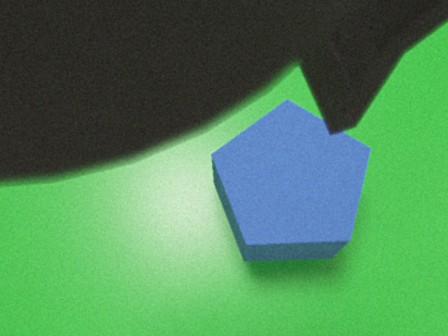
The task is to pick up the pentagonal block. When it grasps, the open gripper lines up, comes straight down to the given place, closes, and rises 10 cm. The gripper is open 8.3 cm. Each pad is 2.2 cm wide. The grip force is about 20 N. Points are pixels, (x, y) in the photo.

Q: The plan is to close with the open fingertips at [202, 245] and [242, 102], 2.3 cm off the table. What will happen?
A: It slips out as the fingers close.
